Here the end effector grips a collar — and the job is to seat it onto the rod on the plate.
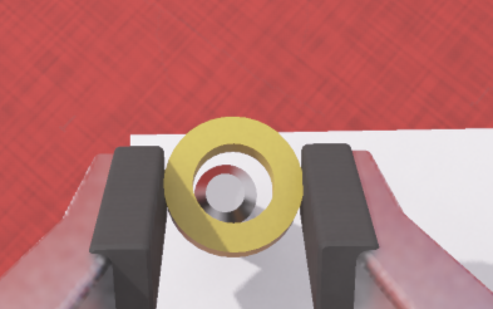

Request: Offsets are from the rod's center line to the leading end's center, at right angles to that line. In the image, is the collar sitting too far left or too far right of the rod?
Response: Right

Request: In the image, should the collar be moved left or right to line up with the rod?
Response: Left

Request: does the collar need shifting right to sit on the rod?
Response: no
